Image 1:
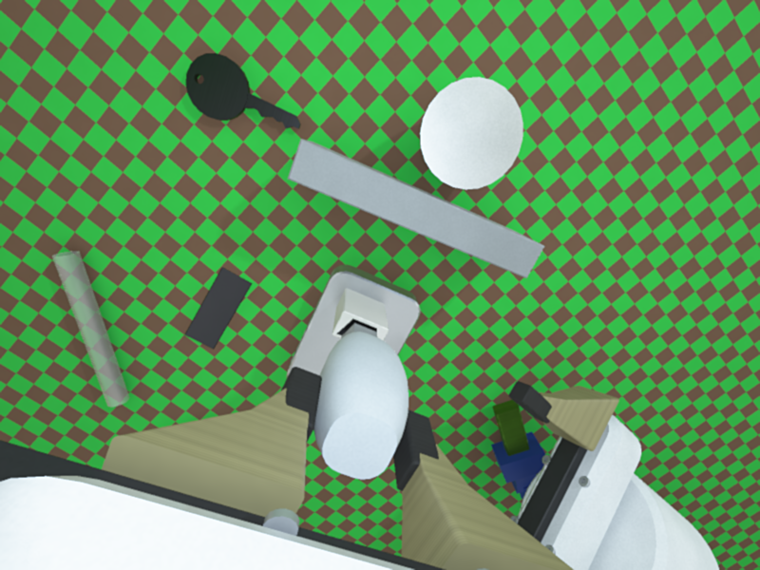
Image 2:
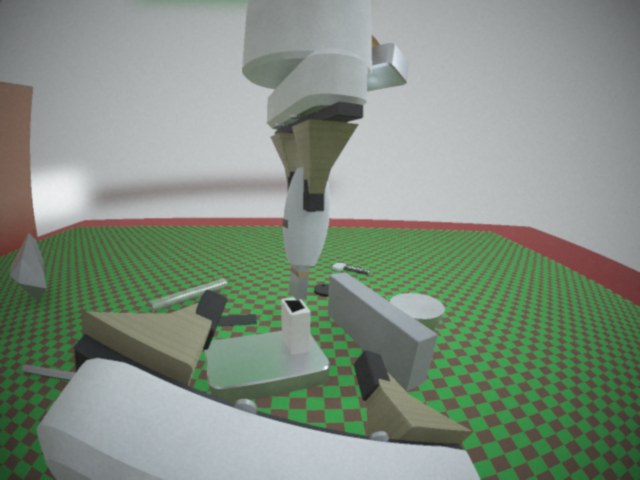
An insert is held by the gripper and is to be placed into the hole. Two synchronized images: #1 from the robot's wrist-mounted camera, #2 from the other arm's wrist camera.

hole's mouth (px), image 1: (360, 332)
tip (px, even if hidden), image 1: (362, 335)
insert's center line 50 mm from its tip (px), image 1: (361, 389)
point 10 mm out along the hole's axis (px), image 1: (360, 343)
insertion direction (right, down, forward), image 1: [-0.07, -0.33, 0.94]
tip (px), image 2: (298, 295)
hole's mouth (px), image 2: (295, 305)
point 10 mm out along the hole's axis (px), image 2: (295, 290)
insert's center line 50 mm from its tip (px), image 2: (306, 215)
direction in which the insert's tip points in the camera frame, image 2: [-0.11, 0.98, 0.16]
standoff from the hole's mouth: 6 mm
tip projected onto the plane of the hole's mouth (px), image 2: (298, 304)
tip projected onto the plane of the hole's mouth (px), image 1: (362, 328)

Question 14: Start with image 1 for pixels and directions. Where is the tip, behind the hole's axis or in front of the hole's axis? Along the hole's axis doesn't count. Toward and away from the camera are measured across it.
in front

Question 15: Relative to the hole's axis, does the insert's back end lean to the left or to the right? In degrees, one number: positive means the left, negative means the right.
0.8

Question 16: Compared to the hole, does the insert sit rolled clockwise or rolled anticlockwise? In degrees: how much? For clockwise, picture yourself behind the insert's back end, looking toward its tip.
anticlockwise, 1.3°

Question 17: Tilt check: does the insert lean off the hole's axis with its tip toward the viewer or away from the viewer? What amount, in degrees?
away, 8.2°

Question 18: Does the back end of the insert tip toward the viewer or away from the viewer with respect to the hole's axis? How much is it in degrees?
toward, 8.2°
